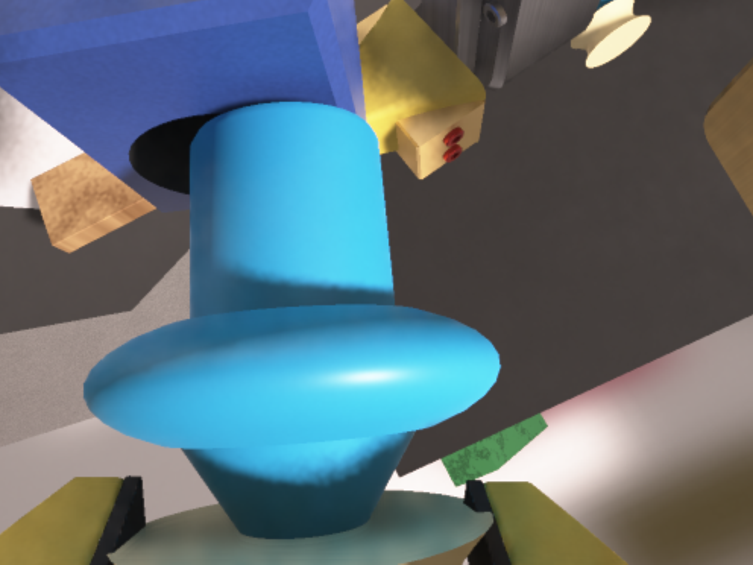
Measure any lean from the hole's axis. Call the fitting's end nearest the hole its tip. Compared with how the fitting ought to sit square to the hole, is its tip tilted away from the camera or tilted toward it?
Toward it

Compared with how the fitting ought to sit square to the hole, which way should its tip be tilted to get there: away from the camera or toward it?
Away from the camera

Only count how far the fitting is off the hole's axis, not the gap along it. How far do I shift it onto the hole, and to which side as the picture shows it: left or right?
8.2 mm to the left

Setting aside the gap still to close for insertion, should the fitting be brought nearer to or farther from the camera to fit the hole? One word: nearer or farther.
farther

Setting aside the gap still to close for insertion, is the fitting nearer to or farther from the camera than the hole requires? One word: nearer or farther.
nearer

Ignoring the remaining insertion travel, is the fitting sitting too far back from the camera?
No.
